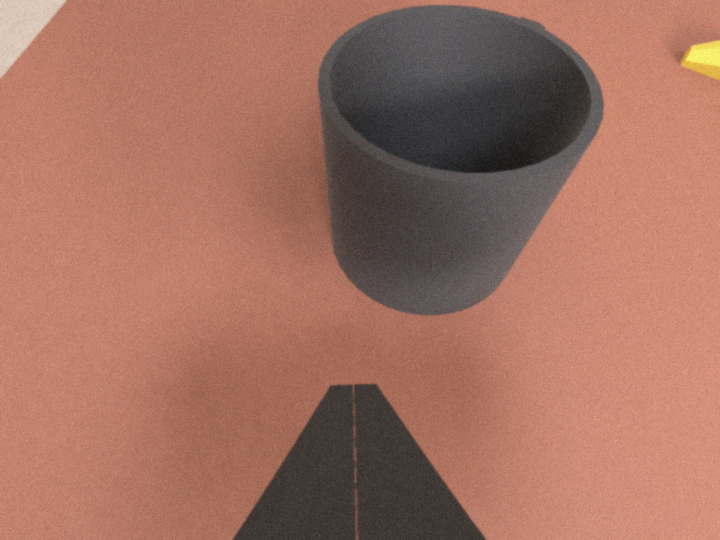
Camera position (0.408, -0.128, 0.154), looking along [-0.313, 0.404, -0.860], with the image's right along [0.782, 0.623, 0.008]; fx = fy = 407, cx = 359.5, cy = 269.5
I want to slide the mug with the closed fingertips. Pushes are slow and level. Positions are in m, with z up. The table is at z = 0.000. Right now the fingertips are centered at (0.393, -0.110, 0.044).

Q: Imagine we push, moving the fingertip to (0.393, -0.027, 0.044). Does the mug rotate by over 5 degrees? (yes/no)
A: yes

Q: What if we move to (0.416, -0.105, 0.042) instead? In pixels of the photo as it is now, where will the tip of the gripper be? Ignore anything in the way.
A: (437, 453)

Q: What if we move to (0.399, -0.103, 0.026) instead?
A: (384, 414)

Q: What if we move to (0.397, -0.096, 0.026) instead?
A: (394, 392)

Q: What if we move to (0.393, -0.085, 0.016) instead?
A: (399, 366)

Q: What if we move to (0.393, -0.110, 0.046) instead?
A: (353, 405)

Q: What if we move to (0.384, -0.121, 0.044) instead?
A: (298, 418)
